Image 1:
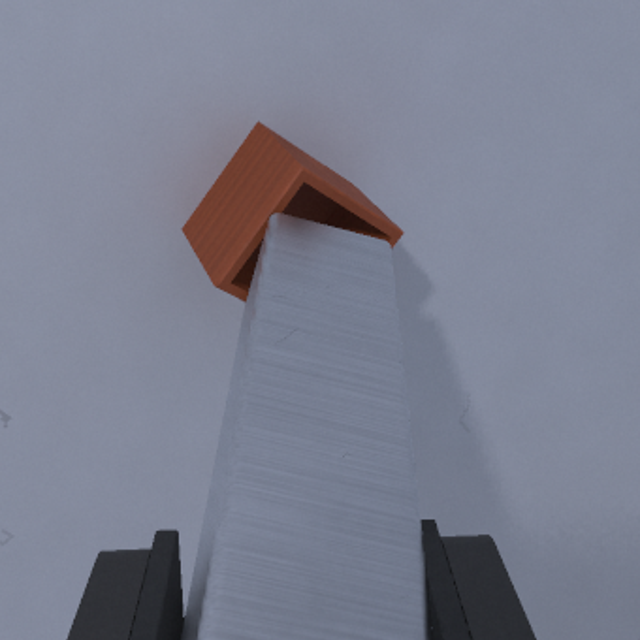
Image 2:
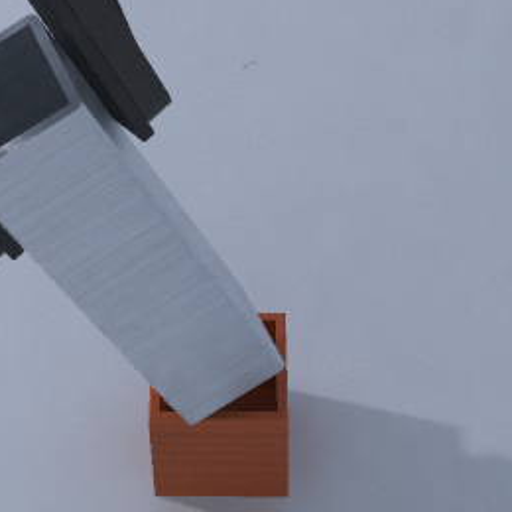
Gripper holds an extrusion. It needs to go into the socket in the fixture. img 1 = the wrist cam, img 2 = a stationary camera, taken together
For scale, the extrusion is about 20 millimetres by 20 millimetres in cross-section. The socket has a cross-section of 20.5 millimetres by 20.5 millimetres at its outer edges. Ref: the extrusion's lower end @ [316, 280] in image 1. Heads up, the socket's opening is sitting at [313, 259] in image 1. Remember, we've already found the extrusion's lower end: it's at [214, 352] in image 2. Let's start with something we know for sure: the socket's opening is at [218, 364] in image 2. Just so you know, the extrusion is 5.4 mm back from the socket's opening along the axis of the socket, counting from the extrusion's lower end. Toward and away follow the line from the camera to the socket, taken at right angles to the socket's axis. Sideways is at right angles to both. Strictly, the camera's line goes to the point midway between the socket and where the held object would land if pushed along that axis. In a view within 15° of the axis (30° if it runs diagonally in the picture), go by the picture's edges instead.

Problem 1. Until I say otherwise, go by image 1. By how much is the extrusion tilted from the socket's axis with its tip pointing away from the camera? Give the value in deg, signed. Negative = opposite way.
14
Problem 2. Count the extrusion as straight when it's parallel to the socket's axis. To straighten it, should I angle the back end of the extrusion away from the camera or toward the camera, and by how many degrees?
Away from the camera, 14 degrees
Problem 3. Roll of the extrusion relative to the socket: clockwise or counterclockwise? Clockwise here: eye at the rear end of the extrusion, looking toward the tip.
Counterclockwise
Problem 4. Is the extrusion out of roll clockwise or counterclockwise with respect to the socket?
Counterclockwise
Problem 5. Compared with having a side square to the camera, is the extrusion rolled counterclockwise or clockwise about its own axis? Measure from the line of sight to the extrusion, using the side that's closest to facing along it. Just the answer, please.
Clockwise
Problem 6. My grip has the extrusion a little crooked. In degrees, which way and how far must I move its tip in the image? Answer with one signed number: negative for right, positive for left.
18°
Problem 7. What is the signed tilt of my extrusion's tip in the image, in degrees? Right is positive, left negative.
18°
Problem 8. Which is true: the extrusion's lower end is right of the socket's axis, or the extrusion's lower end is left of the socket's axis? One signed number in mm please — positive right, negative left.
-1.8
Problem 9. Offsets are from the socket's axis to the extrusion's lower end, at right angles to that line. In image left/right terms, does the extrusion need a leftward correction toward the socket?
No
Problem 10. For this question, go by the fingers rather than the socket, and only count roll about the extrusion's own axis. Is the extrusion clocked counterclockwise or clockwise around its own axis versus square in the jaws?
Clockwise
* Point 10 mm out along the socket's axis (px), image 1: [335, 287]
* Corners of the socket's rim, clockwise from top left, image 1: [304, 181], [391, 237], [321, 330], [230, 282]
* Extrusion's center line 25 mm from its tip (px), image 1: [311, 365]
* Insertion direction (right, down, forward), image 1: [-0.36, -0.43, 0.83]
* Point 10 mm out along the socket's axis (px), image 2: [217, 328]
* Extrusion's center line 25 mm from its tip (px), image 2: [161, 290]
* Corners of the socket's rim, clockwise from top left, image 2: [163, 319], [275, 319], [277, 411], [159, 411]
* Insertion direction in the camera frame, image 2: [0.07, 0.76, 0.65]
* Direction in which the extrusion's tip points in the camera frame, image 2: [0.39, 0.55, 0.74]
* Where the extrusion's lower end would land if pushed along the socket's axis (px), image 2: [214, 371]
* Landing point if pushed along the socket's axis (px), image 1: [304, 265]
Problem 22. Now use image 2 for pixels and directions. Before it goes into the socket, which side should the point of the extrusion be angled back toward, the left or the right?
It should be angled back toward the left.
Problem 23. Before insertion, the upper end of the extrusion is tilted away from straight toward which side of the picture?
Left
